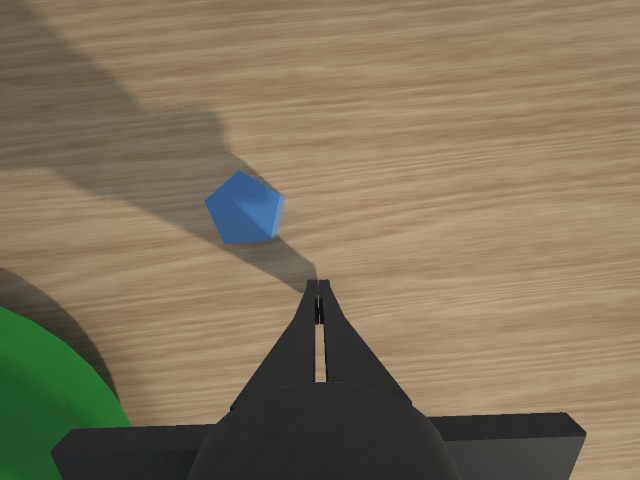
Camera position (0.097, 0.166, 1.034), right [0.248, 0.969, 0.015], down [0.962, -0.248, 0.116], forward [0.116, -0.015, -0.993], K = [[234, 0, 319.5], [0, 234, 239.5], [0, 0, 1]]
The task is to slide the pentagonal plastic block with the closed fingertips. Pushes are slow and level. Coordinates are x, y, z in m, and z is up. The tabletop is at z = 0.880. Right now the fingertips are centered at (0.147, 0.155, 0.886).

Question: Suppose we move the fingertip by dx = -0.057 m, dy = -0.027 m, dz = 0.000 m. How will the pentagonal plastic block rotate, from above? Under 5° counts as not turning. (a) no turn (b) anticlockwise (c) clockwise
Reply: a
